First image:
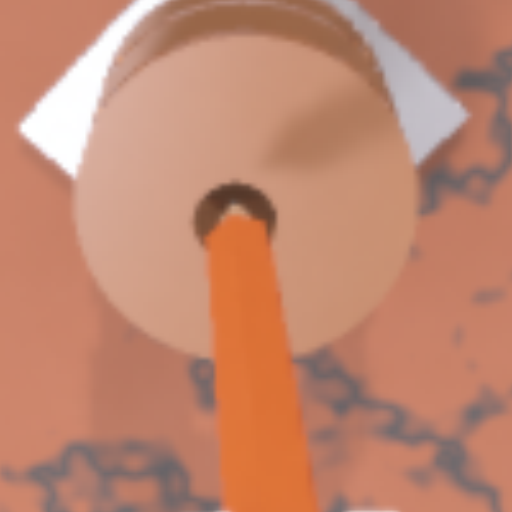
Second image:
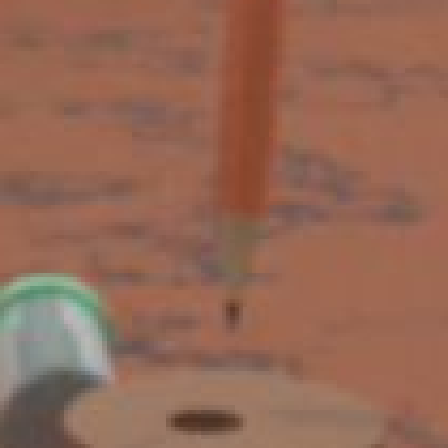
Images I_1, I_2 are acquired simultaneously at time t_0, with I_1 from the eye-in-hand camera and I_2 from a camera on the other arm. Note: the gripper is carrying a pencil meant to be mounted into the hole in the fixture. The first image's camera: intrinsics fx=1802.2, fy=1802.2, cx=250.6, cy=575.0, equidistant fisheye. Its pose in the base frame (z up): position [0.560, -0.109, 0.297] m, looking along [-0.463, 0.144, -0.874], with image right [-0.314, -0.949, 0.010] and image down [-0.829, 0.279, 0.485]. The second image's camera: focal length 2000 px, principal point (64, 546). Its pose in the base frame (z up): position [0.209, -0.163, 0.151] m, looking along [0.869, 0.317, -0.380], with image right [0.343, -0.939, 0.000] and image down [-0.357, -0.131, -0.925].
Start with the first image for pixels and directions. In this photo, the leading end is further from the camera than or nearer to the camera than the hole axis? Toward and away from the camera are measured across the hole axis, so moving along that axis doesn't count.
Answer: nearer
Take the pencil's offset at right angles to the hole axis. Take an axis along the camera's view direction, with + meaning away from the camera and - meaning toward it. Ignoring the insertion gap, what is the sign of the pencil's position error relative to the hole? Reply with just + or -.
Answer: -
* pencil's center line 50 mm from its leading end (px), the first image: (249, 329)
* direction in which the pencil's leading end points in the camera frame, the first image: [-0.04, -0.46, 0.89]
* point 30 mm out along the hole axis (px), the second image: (210, 225)
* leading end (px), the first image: (234, 205)
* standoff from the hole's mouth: 13 mm
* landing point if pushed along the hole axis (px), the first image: (234, 178)
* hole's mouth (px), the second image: (205, 421)
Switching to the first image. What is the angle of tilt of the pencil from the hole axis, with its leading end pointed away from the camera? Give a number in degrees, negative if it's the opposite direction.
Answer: 2
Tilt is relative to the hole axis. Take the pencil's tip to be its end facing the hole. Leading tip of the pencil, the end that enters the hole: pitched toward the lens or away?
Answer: Away
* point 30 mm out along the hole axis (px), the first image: (235, 295)
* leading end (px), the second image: (231, 330)
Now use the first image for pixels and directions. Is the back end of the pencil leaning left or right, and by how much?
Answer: Right, 2°
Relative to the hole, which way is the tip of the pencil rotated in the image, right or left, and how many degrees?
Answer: Left, 2 degrees
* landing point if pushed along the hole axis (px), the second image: (229, 410)
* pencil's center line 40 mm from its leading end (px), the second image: (252, 60)
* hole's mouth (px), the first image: (235, 222)
